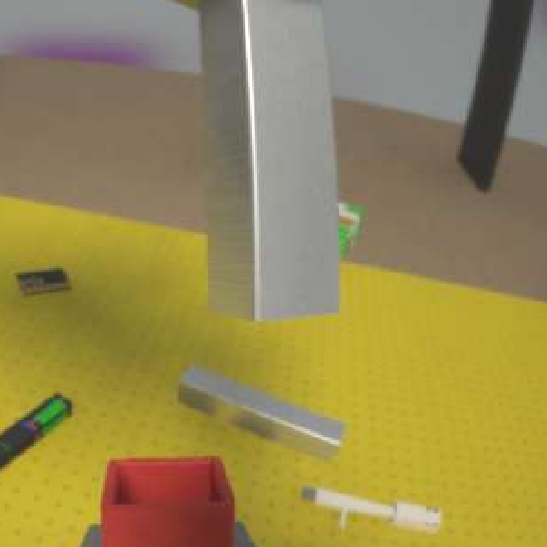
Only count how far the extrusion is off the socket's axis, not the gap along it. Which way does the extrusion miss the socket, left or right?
right
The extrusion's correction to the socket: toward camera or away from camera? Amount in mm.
Away from camera, 3.0 mm.
